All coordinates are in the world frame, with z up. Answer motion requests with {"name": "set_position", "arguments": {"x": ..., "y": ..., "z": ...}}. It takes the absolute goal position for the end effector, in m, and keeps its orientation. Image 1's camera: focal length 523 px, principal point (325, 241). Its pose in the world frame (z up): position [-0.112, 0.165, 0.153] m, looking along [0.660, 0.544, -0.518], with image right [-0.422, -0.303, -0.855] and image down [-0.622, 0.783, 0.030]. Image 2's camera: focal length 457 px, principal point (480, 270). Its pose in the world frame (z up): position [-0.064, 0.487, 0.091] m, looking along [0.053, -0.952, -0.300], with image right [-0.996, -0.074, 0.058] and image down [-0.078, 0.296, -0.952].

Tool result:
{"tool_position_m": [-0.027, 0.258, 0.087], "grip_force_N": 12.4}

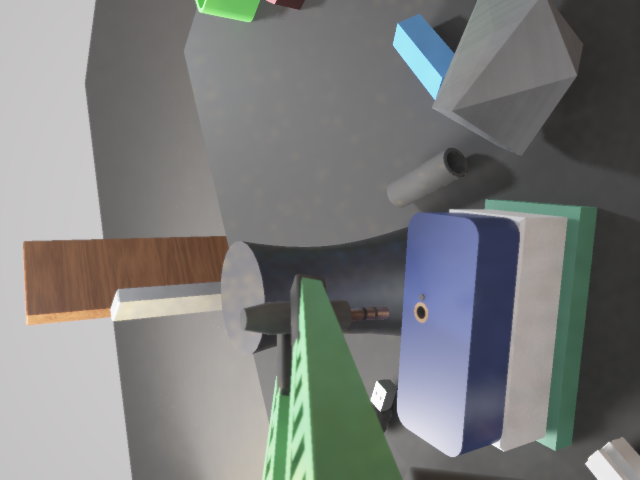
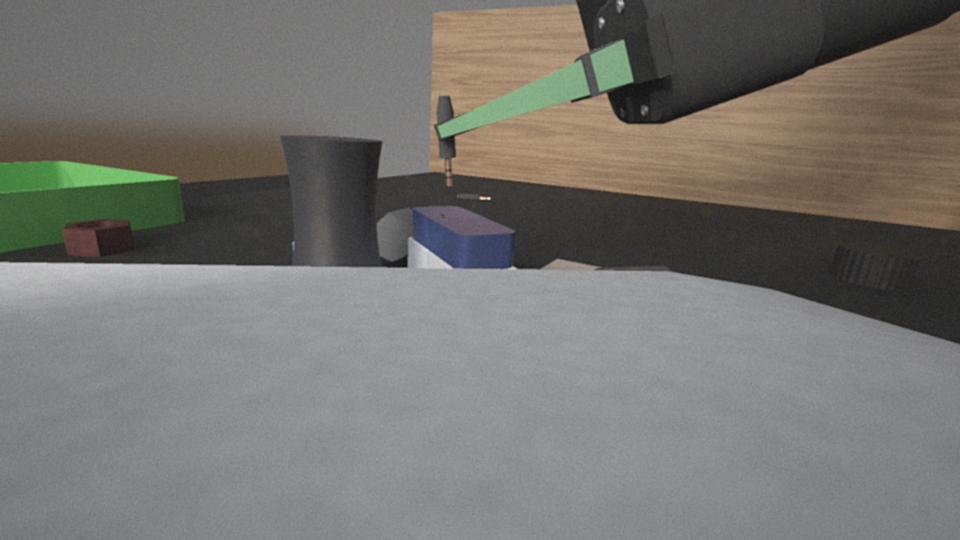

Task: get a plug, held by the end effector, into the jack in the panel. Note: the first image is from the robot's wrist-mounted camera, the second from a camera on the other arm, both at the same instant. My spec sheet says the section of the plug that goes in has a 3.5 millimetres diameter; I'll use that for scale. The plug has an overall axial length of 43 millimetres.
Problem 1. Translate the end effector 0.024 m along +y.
{"name": "set_position", "arguments": {"x": -0.027, "y": 0.282, "z": 0.087}}

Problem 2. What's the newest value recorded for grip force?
12.4 N

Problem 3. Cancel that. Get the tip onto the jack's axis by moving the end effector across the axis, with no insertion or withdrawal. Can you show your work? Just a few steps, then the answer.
Now at [-0.027, 0.258, 0.087]
Move by [0.001, 0.003, 0.000]
x: -0.027 + 0.001 = -0.026
y: 0.258 + 0.003 = 0.261
z: 0.087 + 0.000 = 0.087
Answer: {"name": "set_position", "arguments": {"x": -0.026, "y": 0.261, "z": 0.087}}
